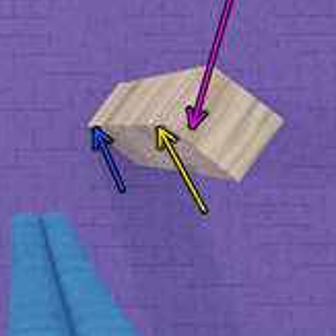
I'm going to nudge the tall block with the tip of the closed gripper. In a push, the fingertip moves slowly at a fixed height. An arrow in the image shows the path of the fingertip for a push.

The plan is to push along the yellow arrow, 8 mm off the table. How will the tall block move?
It slides, and turns counterclockwise by about 20° (seen from above).
